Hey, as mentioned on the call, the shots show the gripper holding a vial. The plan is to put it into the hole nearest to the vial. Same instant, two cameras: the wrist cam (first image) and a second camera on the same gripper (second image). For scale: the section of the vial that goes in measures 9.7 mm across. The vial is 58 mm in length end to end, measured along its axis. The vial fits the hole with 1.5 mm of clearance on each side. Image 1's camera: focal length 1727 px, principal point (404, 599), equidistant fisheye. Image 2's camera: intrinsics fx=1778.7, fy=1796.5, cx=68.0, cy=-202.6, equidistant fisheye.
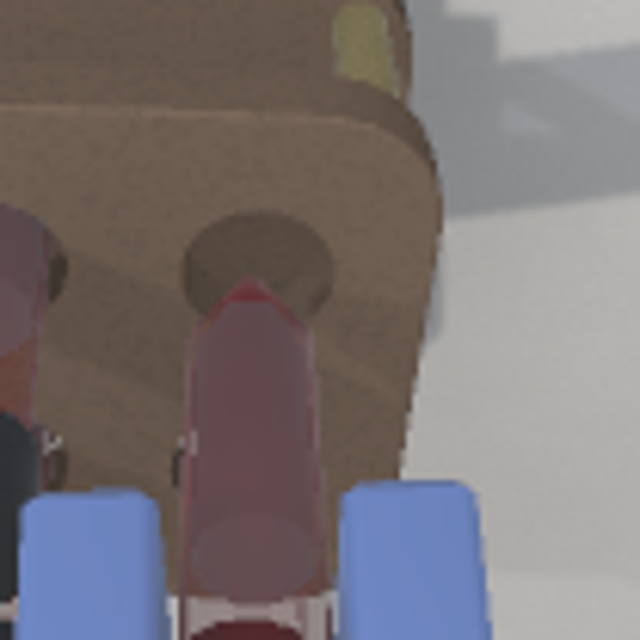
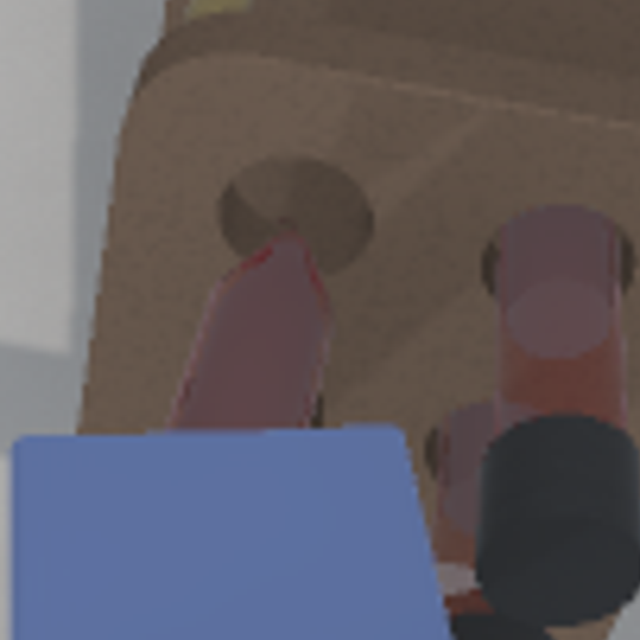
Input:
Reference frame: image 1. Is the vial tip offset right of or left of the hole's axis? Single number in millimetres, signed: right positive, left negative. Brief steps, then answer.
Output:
Tip at (249, 290), hole at (257, 274)
Gap along the axis ≈ 2.2 mm
Pushed straight in, it lands at (249, 274)
Its miss has a component of 8.8 px left
Scale that way ≈ 12.33 px/mm
Offset = 8.8 / 12.33 = 0.7 mm
=> -0.7
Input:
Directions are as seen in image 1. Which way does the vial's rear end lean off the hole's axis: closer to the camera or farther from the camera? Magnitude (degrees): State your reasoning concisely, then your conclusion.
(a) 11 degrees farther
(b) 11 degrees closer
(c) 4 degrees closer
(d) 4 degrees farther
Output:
Tip at (249, 290)
30 mm back along its center line: (253, 537)
If it were straight, that would be at (259, 559)
The difference has a component of 21.5 px closer to the camera
At about 10.41 px/mm, that's 21.5 / 10.41 = 2.1 mm
Its rear end leans asin(2.1 / 30) = 4° that way, so its tip points farther from the camera
=> c
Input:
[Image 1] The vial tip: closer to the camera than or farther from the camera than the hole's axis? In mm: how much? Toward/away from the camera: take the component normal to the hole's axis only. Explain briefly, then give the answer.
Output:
Image 1: tip at (249, 290), hole at (257, 274)
Image 2: tip at (291, 242), hole at (295, 219)
Let g be the gap along the axis, d the offset away from image 1's camera, and s the offset to the right in image 1
s ≈ -0.7 mm
In image 1 it looks 1.3 mm out along the axis: 0.6 g + 0.8 d = 1.3
In image 2 it looks 0.0 mm across the axis (right is positive): 1.0 d - 0.06 s = 0.0
Solving: g = 2.2 mm, d = 0.0 mm
=> 0.0 mm
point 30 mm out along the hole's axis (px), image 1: (268, 536)
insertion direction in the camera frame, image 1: [-0.09, -0.74, 0.67]
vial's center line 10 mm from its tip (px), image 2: (267, 325)
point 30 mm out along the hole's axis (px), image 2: (246, 490)
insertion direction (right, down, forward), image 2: [0.21, -0.41, 0.89]
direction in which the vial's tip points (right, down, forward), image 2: [0.28, -0.42, 0.87]
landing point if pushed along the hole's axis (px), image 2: (294, 226)
